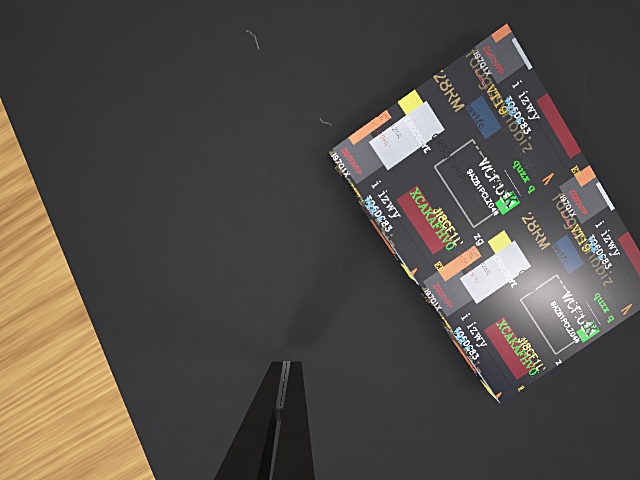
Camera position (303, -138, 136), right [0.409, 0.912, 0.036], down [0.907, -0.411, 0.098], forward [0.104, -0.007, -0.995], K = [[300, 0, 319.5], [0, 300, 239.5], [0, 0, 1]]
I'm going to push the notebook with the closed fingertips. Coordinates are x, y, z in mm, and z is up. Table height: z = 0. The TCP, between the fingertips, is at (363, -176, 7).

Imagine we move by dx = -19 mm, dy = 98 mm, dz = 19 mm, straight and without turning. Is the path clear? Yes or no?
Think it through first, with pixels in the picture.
Path of the gripper's tip: (287, 366) to (498, 243)
Height above the table: 7 mm to 26 mm
Nothing is in the way.
Answer: Yes
